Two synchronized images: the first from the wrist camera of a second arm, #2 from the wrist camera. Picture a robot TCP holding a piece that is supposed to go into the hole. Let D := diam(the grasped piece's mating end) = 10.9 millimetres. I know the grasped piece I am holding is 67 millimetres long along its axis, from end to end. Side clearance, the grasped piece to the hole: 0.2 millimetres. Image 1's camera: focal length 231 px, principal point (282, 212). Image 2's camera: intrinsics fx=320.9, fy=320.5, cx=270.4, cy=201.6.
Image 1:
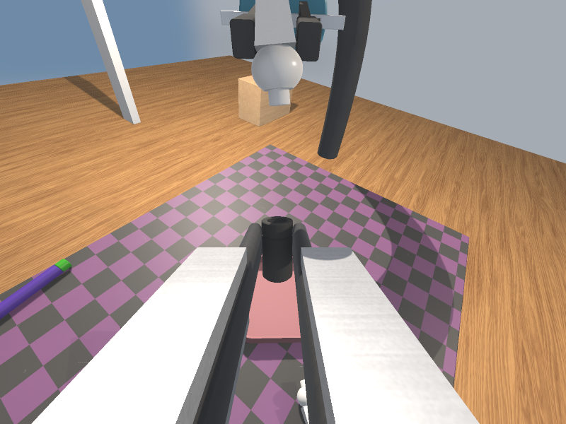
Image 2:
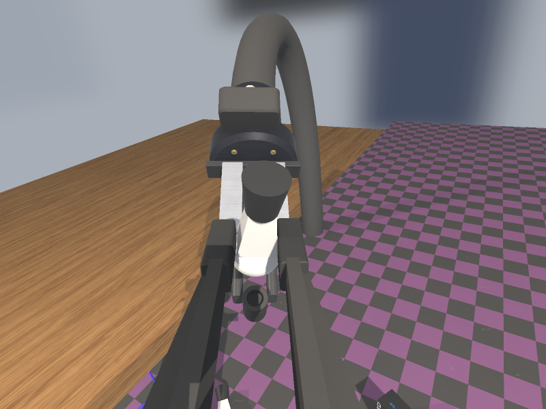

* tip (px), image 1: (279, 105)
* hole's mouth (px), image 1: (277, 220)
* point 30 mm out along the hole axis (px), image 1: (276, 167)
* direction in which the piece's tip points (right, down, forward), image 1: [0.08, 0.92, 0.38]
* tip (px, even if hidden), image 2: (253, 267)
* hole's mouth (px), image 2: (255, 297)
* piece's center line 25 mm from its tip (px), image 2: (257, 240)
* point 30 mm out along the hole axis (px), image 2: (255, 284)
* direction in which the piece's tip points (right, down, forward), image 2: [-0.12, 0.65, 0.75]
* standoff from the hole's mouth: 0.062 m
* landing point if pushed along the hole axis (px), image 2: (252, 299)
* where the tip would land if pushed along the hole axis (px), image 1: (280, 219)

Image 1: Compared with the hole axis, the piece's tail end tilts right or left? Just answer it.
left

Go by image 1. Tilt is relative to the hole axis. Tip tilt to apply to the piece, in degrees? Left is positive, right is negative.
+5°

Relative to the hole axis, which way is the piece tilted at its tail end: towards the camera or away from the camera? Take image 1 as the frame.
towards

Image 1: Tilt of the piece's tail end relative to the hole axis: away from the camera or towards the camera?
towards
